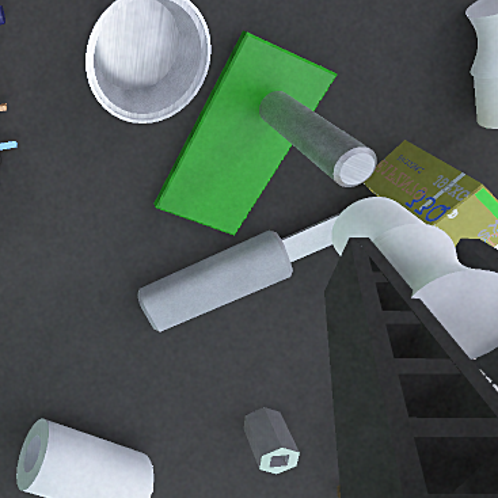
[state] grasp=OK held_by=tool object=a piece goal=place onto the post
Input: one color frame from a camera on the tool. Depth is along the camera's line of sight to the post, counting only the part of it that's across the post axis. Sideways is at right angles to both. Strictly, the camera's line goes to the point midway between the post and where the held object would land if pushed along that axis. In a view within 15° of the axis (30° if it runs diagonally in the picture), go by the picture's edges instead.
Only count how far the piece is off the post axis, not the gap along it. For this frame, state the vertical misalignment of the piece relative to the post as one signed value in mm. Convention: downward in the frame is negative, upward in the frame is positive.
-9.1 mm
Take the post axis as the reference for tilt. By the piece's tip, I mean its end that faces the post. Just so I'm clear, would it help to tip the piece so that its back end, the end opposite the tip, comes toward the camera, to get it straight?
No
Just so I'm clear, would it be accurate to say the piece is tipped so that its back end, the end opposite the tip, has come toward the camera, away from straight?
Yes
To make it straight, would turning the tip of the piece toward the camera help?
Yes
